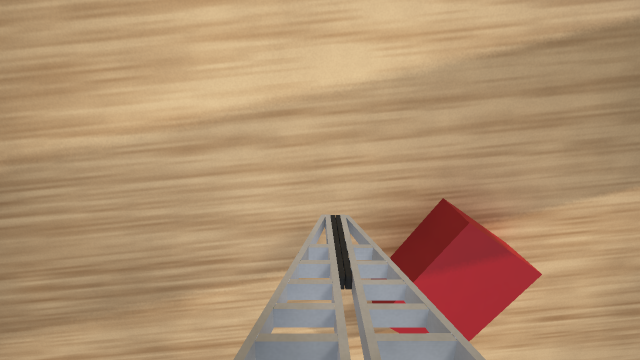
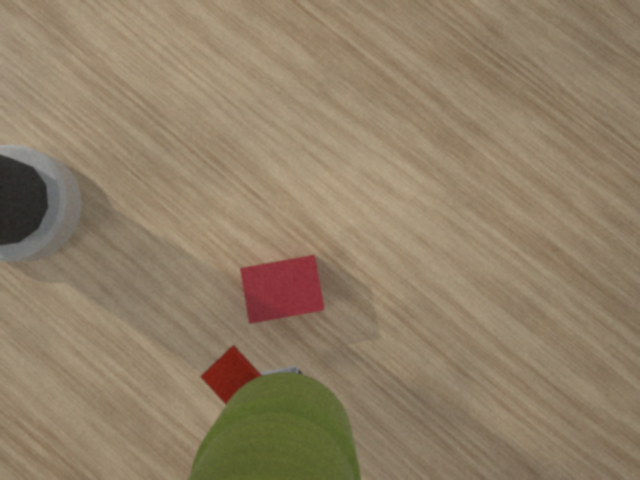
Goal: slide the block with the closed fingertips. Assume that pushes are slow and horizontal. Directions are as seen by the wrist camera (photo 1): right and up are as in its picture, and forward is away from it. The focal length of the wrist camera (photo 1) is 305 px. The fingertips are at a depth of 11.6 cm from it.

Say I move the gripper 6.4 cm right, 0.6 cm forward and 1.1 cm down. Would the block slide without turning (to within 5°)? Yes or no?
No

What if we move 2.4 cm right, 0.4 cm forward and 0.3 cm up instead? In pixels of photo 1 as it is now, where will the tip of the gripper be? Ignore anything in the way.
(395, 210)

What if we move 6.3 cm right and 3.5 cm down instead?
(499, 310)
